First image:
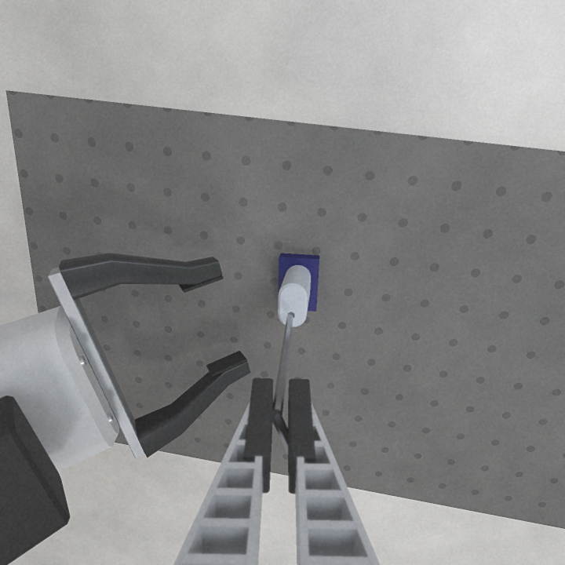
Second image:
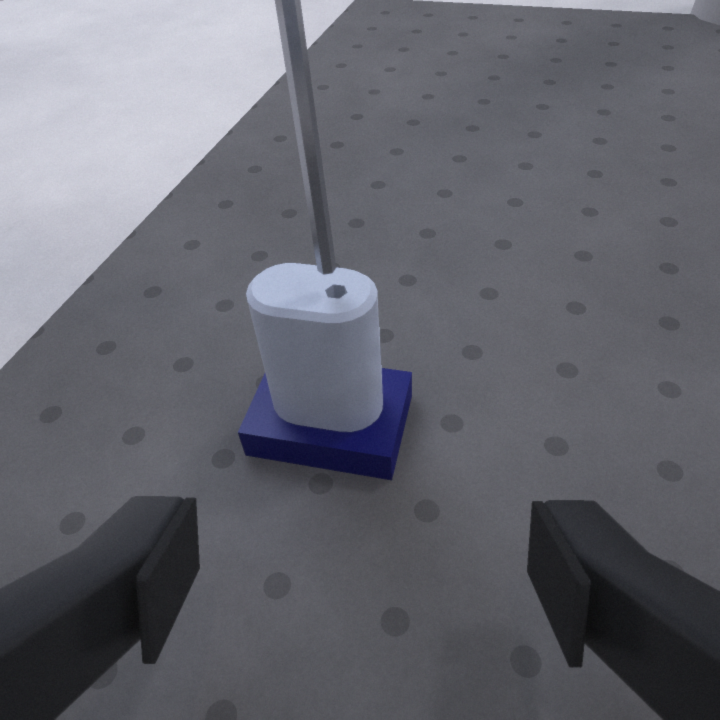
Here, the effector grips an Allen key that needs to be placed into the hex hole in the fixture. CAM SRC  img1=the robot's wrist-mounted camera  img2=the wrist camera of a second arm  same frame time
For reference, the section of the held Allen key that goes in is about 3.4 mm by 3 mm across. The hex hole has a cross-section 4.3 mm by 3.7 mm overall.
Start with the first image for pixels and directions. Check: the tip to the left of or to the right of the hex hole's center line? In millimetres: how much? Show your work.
Tip at (290, 317), hex hole at (291, 315)
Gap along the axis ≈ 4.9 mm
Pushed straight in, it lands at (291, 313)
Its miss has a component of 0.6 px to the left
Scale that way ≈ 1.89 px/mm
Offset = 0.6 / 1.89 = 0.3 mm
Answer: Left, 0.3 mm
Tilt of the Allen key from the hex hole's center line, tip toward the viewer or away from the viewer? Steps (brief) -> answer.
If it were straight, the Allen key would be seen about 26° from end-on
It's seen about 23° from end-on
Its back end leans 26 - 23 = 3° toward the viewer, so its tip points away from the viewer
Answer: Away
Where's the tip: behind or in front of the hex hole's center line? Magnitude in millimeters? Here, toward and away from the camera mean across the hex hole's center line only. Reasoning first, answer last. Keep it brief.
The first image: tip at (290, 317), hex hole at (291, 315)
The second image: tip at (327, 270), hex hole at (336, 291)
Let g be the gap along the axis, d the offset away from the first image's camera, and s the offset to the right in the first image
s ≈ -0.3 mm
In the first image it looks 1.0 mm out along the axis: 0.43 g + 0.9 d = 1.0
In the second image it looks 4.0 mm out along the axis: 0.76 g - 0.32 d + 0.56 s = 4.0
Solving: g = 5.0 mm, d = -1.3 mm
Answer: In front, 1.3 mm
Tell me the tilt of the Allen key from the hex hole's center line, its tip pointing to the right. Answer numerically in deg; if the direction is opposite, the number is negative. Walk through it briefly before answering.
Tip at (290, 317)
50 mm back along its center line: (283, 368)
If it were straight, that would be at (276, 372)
The difference has a component of 5.8 px to the right
At about 2.6 px/mm, that's 5.8 / 2.6 = 2.2 mm
Its back end leans asin(2.2 / 50) = 3° that way, so its tip points to the left
Answer: -3
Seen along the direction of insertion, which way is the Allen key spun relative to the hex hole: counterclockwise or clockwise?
It's spun counterclockwise.
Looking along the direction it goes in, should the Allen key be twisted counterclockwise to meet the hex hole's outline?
No.
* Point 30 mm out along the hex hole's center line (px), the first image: (284, 343)
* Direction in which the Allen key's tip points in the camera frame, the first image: [0.07, -0.30, 0.95]
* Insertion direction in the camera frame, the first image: [0.13, -0.34, 0.93]
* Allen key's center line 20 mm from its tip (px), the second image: (311, 166)
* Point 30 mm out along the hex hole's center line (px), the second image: (318, 139)
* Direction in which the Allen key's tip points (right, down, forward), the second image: [0.08, 0.74, 0.67]
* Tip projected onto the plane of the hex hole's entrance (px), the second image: (329, 290)
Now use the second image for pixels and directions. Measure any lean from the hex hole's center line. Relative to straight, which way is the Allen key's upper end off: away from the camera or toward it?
Its upper end is off away from the camera.
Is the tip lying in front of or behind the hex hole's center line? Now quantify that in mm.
Behind, 0.3 mm
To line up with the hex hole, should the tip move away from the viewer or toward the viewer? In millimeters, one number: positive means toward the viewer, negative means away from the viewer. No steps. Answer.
0.3
